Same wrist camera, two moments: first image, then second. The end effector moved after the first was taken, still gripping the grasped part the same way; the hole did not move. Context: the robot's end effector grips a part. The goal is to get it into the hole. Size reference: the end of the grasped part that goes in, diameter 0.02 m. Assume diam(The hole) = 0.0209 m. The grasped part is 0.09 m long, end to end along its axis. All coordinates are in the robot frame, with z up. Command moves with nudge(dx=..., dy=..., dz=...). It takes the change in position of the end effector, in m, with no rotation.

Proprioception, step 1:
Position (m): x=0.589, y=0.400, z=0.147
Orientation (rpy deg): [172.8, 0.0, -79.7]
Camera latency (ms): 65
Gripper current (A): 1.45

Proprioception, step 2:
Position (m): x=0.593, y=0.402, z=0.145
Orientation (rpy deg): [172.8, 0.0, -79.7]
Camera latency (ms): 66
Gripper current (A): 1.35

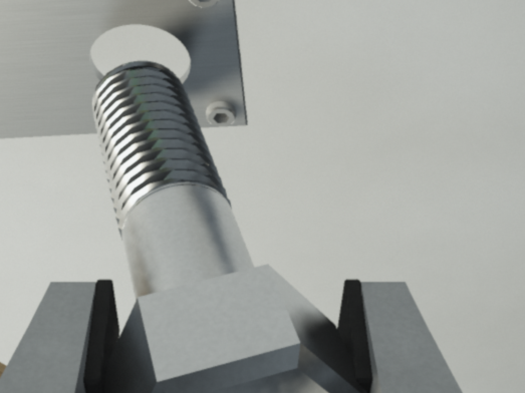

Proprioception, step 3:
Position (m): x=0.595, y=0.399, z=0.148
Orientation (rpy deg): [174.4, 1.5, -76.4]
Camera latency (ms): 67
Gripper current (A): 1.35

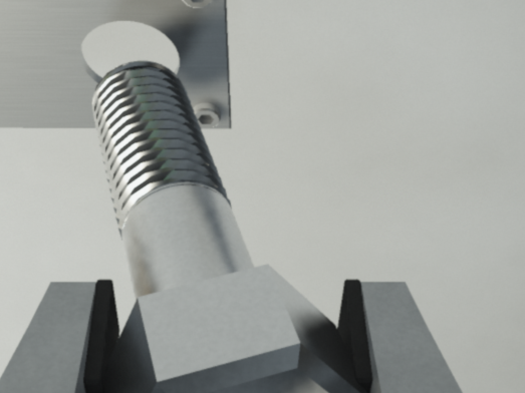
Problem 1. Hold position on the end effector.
nudge(dx=0.000, dy=0.000, dz=0.000)

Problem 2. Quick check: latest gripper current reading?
1.35 A
